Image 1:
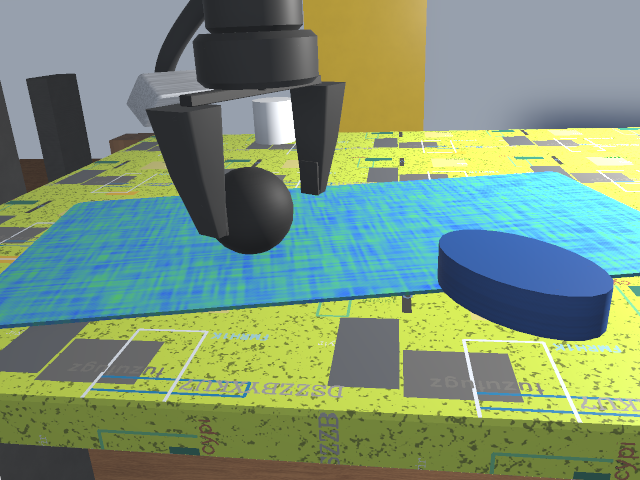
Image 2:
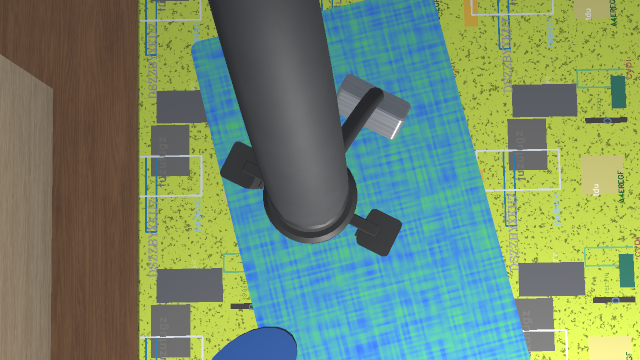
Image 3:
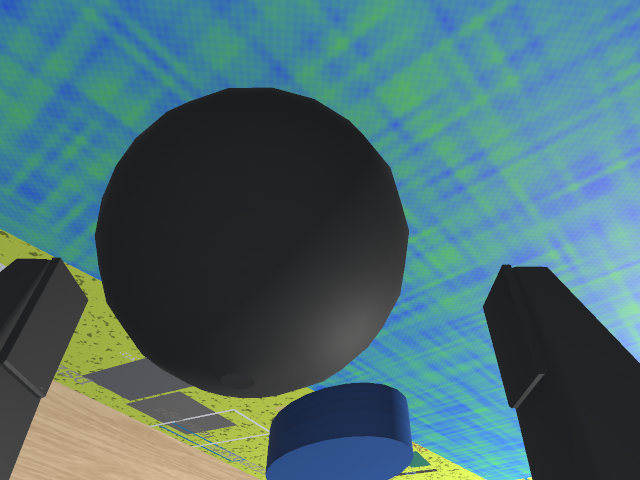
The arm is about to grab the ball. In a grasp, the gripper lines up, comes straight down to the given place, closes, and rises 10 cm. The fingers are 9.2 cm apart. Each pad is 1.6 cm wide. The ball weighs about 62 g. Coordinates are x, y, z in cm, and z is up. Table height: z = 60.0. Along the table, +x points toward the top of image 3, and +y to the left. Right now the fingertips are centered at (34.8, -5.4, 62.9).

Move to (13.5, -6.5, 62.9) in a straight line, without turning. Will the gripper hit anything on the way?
No
